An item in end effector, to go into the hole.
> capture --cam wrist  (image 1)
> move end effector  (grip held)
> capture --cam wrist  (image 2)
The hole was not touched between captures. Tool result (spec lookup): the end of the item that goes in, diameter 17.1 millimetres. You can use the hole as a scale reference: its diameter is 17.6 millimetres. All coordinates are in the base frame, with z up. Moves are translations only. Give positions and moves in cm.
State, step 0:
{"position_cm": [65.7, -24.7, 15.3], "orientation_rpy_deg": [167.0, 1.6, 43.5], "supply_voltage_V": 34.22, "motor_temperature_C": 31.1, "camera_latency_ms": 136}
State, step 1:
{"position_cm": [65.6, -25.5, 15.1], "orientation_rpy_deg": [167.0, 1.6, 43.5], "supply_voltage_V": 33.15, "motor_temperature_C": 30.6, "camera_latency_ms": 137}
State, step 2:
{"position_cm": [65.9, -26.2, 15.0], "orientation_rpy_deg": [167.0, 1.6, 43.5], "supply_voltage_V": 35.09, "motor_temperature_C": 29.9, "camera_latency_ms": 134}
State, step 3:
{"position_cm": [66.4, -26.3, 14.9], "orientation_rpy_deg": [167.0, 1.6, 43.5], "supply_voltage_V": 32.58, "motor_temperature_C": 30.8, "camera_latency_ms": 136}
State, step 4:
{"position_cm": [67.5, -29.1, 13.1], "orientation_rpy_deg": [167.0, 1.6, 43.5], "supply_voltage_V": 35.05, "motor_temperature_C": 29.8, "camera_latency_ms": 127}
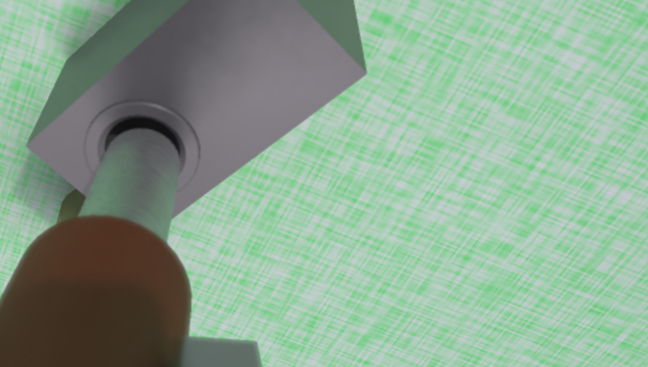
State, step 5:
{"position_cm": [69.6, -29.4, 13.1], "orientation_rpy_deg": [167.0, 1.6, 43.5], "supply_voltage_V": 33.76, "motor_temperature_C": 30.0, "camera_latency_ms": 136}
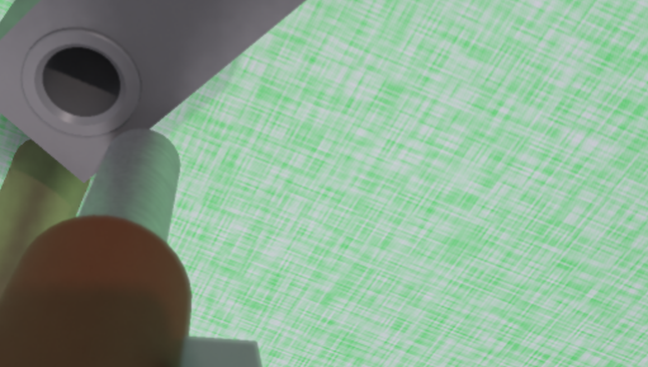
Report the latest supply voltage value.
33.76 V
